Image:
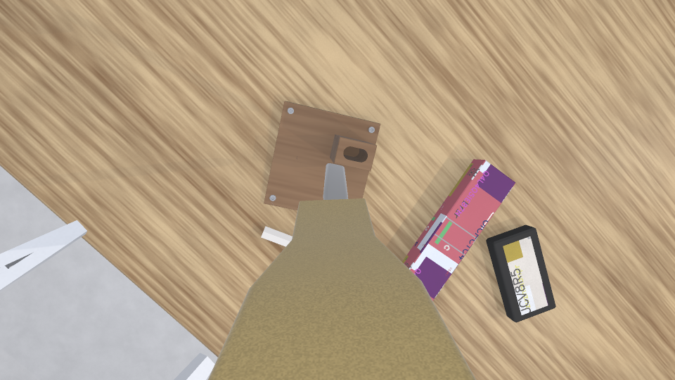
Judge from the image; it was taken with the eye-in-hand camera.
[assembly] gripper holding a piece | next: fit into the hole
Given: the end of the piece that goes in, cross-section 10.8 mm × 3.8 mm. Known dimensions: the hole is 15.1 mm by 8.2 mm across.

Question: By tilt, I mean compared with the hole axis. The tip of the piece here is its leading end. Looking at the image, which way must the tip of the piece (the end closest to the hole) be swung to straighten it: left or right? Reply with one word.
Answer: left
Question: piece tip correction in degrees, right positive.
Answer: -5
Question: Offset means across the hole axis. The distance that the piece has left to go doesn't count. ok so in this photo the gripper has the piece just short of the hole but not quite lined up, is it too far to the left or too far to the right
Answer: too far to the left
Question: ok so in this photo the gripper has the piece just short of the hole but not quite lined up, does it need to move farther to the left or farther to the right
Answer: farther to the right
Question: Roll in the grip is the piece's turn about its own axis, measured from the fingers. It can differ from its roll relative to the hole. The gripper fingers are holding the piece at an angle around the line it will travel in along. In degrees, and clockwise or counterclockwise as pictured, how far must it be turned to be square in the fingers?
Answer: 14 degrees, counterclockwise
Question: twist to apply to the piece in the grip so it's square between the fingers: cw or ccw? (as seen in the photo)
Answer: ccw
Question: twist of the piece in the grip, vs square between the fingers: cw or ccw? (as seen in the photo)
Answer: cw
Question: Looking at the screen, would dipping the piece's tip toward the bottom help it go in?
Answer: Yes
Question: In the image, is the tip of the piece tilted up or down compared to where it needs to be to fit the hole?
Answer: up
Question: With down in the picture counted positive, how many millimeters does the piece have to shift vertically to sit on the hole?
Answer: -6 mm
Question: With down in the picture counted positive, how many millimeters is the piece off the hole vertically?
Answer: 6 mm
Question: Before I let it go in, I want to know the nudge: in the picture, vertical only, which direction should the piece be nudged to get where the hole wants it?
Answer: Up
